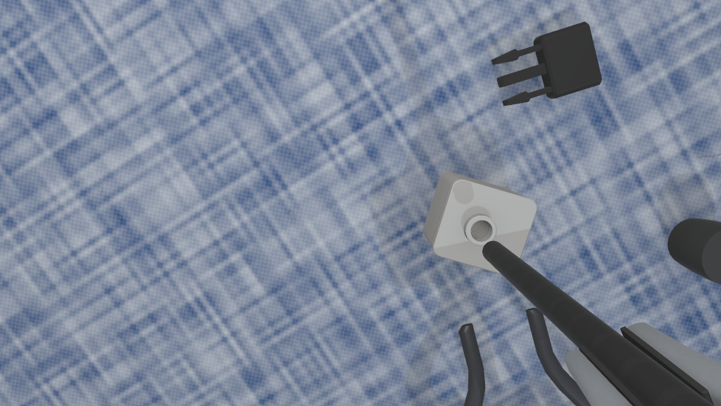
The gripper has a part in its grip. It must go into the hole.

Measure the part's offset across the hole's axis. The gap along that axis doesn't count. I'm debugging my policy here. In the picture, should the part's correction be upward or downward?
Upward
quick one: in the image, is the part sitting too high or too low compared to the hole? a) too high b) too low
b
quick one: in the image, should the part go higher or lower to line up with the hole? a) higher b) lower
a
